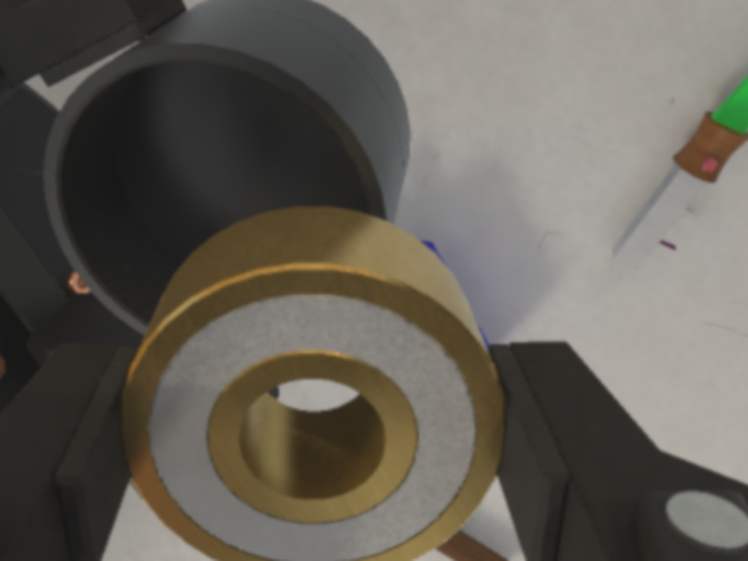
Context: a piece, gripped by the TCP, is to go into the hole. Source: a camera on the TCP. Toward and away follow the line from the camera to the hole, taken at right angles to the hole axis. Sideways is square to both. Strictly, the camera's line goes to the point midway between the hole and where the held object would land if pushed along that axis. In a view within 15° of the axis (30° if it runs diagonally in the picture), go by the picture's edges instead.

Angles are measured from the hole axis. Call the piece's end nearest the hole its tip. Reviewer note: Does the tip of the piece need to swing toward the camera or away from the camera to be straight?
The tip needs to swing 12° toward the camera.

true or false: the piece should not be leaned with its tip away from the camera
true

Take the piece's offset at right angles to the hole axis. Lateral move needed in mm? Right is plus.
-15.7 mm

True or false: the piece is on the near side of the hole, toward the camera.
False

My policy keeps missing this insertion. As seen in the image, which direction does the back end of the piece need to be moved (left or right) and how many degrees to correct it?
Left, 7 degrees
